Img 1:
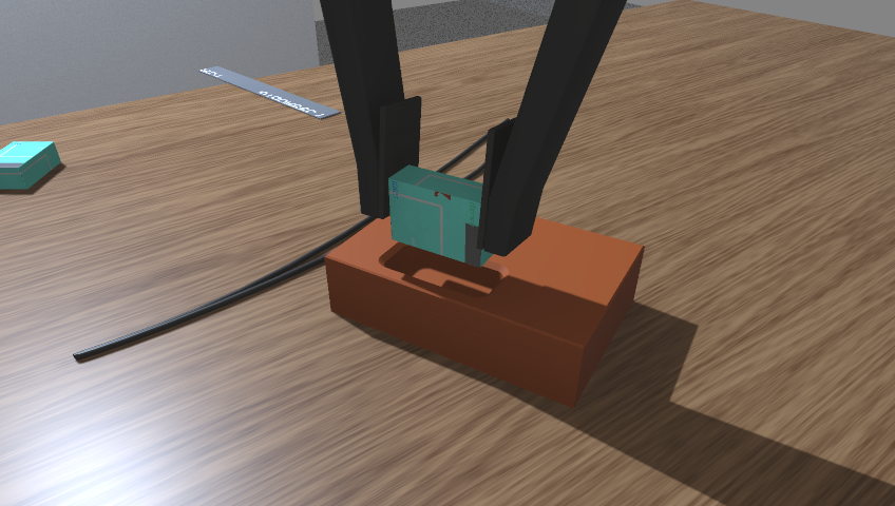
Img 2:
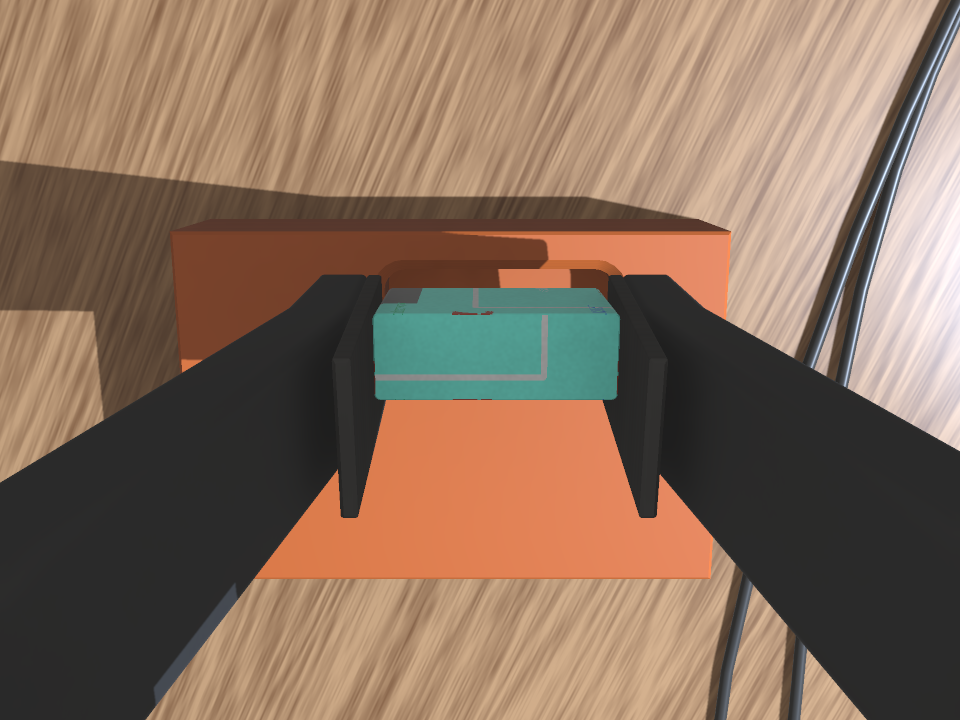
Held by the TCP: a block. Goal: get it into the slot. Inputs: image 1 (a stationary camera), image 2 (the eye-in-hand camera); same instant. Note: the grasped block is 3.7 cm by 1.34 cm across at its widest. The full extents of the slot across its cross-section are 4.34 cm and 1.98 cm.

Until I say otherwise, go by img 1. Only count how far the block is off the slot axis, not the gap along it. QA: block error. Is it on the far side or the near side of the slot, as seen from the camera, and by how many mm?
Near side, 2.0 mm

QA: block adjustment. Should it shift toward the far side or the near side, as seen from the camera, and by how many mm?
Far side, 2.0 mm
